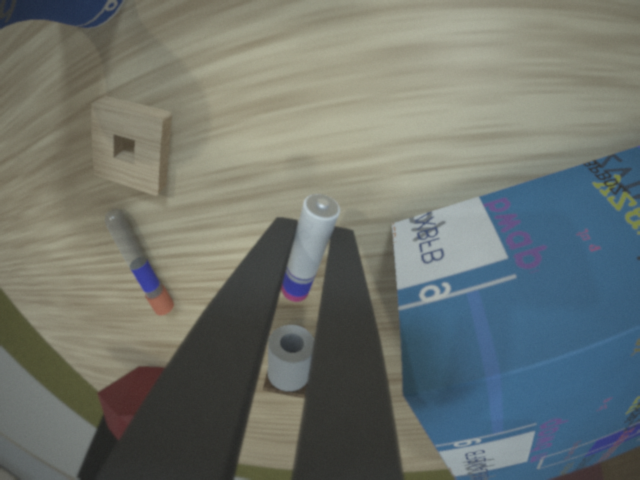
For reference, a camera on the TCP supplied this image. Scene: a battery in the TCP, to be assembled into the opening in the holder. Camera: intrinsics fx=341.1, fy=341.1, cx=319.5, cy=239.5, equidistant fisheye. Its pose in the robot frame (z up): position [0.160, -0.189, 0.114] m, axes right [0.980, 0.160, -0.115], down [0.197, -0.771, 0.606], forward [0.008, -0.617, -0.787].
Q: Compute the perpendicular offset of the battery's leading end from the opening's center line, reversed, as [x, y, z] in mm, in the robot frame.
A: [1.2, 0.0, -1.7]
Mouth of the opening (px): (292, 343)
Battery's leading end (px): (295, 290)
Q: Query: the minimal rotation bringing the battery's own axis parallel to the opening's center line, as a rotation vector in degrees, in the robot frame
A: [-8, 0, 7]
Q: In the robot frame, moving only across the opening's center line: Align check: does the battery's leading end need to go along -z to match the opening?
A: Yes
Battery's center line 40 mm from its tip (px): (319, 215)
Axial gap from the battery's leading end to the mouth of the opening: 3.76 cm
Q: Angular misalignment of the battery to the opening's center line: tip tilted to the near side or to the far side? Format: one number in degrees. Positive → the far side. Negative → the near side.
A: 9
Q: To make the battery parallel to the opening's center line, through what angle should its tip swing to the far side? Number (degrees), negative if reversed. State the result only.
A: -9
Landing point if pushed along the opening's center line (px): (288, 345)
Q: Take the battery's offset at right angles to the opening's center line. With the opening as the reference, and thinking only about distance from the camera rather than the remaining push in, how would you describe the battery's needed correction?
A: Further from the camera
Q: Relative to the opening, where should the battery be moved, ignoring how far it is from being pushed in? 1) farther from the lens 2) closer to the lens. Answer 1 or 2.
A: 1
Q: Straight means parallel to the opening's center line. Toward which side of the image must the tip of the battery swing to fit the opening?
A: Right
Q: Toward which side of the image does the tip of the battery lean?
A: Left
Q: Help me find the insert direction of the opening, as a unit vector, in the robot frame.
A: [0.03, -1.00, 0.00]
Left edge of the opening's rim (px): (280, 341)
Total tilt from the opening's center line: 11 degrees
